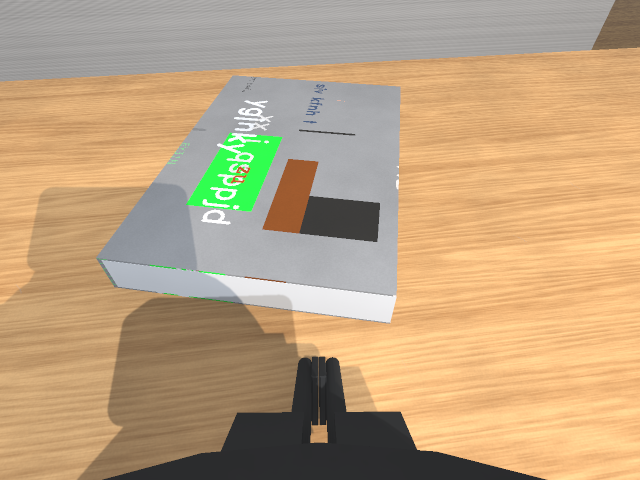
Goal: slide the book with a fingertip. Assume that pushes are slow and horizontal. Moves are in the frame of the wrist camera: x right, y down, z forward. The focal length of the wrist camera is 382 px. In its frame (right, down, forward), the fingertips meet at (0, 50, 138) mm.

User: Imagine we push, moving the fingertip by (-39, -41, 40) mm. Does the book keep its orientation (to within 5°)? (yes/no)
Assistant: no

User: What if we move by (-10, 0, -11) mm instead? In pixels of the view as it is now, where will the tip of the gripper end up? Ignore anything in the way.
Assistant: (287, 389)

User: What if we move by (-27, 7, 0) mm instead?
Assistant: (244, 396)

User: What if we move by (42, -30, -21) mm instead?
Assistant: (454, 305)

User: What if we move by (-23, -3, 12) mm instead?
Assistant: (259, 357)
